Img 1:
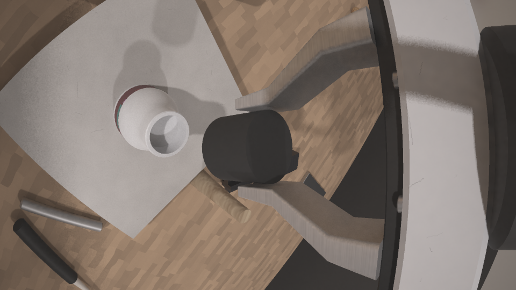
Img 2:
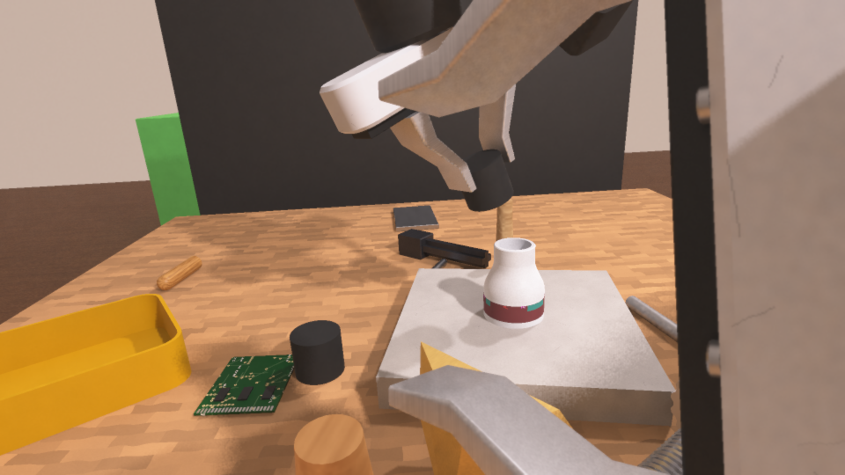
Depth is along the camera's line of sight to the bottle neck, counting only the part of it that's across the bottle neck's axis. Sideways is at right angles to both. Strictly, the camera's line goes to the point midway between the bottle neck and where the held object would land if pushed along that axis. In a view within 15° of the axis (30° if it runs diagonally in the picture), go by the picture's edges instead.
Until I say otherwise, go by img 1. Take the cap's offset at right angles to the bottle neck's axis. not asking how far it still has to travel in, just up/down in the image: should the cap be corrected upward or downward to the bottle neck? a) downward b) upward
a
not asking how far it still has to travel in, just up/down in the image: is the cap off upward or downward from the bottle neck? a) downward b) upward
b
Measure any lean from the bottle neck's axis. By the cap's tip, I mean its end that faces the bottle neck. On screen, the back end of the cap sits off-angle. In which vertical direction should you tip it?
Down
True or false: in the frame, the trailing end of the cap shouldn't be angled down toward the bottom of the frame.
False
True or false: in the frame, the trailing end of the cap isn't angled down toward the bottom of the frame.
True
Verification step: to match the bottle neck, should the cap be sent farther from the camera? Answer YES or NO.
NO
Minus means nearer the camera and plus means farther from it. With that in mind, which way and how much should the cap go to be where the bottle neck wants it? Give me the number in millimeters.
-16.1 mm
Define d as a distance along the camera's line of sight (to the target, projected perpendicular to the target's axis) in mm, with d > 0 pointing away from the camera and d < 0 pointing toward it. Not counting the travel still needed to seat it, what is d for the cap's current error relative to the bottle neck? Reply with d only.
16.1
